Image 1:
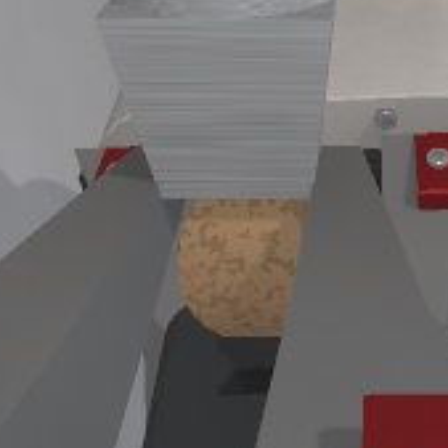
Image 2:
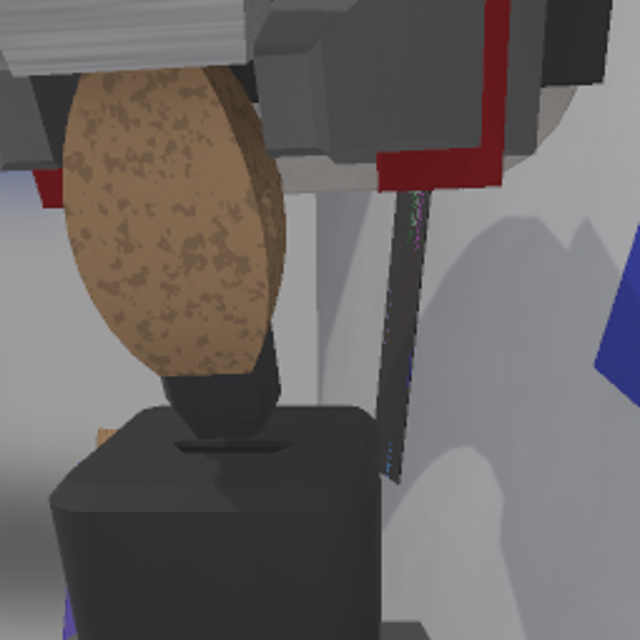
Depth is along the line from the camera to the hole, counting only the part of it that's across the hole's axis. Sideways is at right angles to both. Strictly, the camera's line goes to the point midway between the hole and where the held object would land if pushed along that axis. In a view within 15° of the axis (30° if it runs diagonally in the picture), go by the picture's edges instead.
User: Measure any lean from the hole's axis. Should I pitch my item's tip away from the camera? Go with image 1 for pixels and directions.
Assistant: Yes.
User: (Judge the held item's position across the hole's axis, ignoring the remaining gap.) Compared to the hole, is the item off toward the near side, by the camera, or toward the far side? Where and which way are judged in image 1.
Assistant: Toward the far side, 1.5 mm.
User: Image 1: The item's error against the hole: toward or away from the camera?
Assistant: Away
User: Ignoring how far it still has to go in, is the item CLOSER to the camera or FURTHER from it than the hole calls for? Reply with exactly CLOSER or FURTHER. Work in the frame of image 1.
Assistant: FURTHER
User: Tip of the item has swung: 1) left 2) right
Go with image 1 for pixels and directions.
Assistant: 1
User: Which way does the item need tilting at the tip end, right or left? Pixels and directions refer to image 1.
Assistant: Right
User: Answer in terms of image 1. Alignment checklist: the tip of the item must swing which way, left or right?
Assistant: right
